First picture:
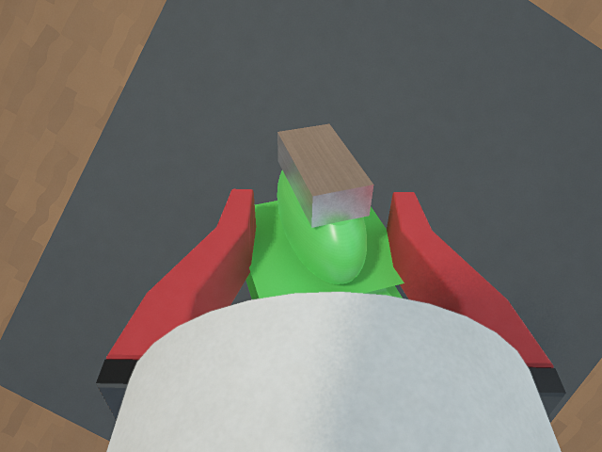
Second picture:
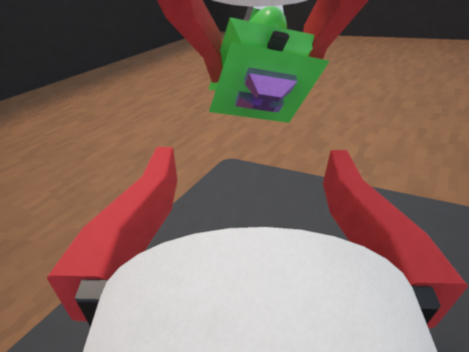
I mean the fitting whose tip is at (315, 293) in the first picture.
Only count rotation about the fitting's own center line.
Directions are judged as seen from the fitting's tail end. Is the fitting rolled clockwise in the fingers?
No
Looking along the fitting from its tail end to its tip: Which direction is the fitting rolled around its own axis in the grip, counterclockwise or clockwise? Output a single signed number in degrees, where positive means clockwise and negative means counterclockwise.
-19
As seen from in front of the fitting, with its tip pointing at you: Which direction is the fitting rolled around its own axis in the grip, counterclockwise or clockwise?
Clockwise
